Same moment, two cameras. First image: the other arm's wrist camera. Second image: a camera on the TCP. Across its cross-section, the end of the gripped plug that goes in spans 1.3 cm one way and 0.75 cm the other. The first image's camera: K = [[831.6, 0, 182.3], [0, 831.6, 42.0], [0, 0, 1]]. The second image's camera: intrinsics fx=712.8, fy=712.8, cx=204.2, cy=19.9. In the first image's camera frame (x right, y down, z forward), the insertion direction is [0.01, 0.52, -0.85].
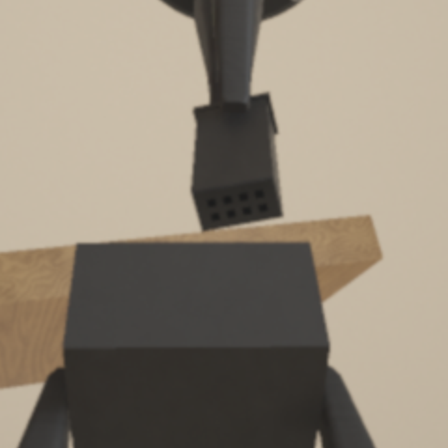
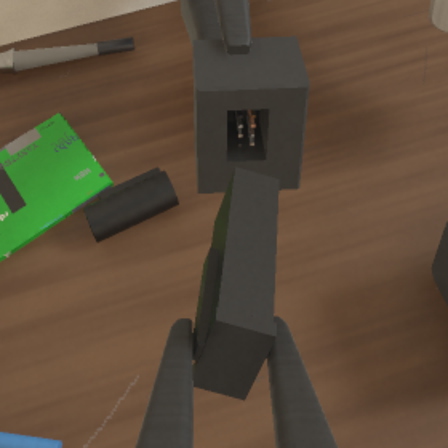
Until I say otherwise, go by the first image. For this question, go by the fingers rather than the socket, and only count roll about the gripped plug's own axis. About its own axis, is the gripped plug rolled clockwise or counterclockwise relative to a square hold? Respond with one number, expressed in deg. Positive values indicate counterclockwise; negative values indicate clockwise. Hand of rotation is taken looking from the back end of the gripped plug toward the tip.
-16

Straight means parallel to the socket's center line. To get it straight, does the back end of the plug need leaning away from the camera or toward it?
Toward the camera

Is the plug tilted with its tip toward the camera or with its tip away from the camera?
It's tilted 10° with its tip toward the camera.

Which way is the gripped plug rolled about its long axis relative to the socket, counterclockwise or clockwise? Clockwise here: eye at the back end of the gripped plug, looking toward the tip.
clockwise

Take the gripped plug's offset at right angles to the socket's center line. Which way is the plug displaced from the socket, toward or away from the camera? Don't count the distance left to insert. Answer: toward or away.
away

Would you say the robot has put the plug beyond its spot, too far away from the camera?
Yes

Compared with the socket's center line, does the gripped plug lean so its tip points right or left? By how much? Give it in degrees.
left, 3 degrees

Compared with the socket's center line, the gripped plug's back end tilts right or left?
right
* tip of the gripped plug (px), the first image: (237, 205)
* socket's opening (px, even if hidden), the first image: (206, 303)
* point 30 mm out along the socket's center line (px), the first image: (199, 156)
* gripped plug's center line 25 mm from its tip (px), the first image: (235, 130)
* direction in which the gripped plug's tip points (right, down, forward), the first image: [-0.05, 0.36, -0.93]
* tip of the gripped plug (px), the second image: (246, 199)
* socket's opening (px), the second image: (247, 136)
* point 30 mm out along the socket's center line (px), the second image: (267, 263)
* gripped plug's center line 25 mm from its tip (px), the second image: (233, 329)
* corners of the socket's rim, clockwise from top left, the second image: (227, 110), (269, 108), (266, 160), (226, 162)
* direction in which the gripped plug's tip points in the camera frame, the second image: [0.12, -0.49, 0.86]
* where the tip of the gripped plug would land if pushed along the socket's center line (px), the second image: (234, 115)
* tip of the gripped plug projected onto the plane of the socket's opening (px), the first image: (248, 317)

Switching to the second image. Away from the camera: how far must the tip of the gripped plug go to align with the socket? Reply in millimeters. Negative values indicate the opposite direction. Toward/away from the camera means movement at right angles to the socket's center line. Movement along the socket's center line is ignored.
5.8

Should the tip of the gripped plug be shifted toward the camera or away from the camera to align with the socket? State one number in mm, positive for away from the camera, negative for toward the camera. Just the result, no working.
5.8
